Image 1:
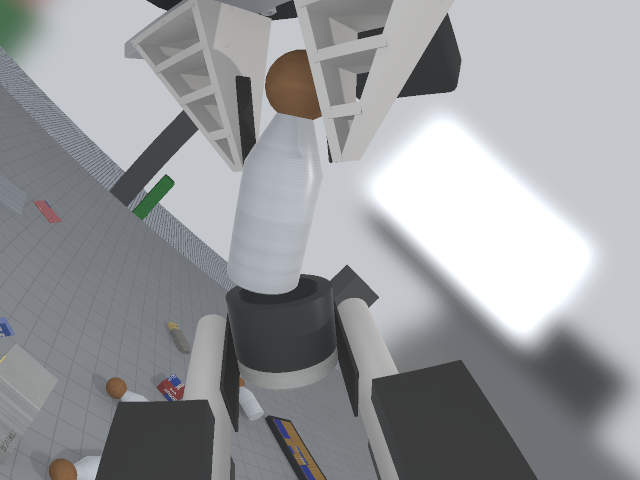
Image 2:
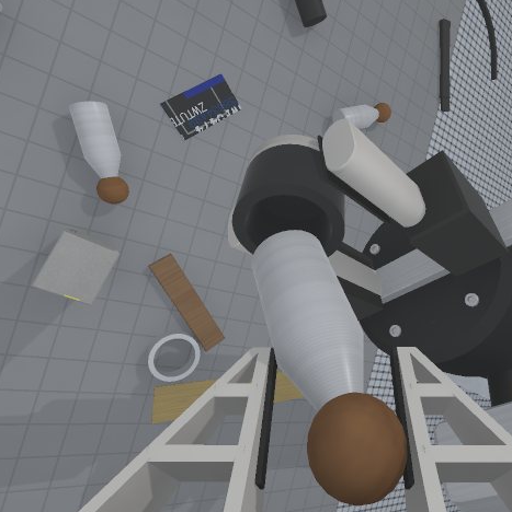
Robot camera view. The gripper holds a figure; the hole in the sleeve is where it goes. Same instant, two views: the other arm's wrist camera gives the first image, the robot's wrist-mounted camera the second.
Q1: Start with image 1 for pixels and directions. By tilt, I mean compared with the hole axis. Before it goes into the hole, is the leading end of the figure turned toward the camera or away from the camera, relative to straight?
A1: away
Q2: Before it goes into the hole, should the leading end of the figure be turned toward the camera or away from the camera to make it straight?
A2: toward
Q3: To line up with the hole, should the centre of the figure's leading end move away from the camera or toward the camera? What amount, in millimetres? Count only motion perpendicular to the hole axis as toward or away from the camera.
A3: 3.5 mm away
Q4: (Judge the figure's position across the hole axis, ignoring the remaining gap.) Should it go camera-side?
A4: No.
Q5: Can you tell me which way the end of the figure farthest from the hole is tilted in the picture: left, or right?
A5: Right
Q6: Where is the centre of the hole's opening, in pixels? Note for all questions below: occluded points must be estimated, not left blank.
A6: (278, 289)
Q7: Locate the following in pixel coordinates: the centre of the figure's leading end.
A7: (262, 276)
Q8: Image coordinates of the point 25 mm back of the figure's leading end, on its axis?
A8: (280, 183)
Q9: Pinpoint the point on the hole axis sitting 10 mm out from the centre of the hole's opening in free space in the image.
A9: (274, 253)
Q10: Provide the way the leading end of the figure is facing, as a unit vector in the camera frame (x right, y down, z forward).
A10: [-0.22, 0.92, 0.33]
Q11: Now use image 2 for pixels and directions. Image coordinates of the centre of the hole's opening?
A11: (288, 229)
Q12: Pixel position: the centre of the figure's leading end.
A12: (287, 257)
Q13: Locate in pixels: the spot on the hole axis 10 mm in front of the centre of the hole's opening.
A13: (284, 257)
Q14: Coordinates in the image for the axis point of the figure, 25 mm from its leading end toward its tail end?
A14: (315, 334)
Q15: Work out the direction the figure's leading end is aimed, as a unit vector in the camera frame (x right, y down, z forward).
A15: [-0.32, -0.66, 0.68]
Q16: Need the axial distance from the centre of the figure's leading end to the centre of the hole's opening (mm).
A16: 5.1
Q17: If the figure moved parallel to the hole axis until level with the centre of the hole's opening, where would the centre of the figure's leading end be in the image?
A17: (289, 243)
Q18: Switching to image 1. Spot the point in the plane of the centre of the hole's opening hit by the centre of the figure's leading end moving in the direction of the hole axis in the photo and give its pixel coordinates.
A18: (265, 295)
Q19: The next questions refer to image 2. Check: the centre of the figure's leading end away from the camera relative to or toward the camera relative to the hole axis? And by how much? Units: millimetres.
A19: 5.1 mm away
